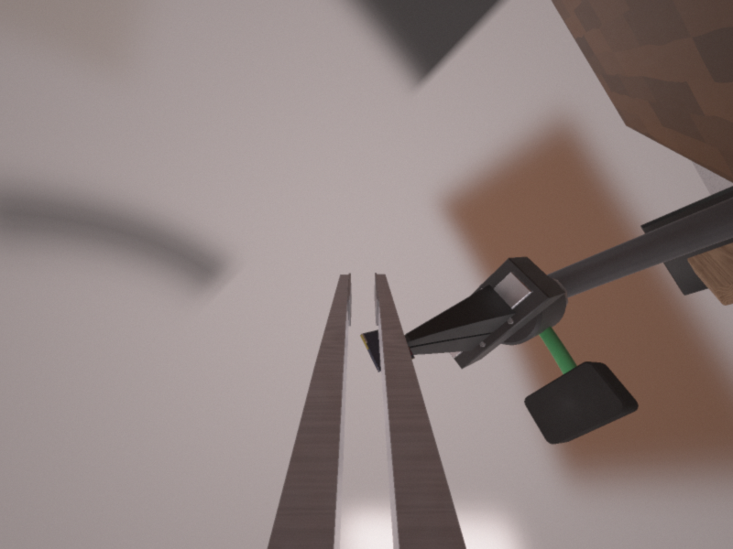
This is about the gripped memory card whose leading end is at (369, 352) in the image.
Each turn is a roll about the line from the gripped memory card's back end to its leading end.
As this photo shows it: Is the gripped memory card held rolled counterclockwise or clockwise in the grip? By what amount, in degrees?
7 degrees clockwise
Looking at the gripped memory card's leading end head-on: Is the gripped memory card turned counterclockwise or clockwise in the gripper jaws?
clockwise
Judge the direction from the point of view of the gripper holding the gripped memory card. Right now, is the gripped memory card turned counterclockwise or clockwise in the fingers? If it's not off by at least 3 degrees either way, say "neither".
counterclockwise
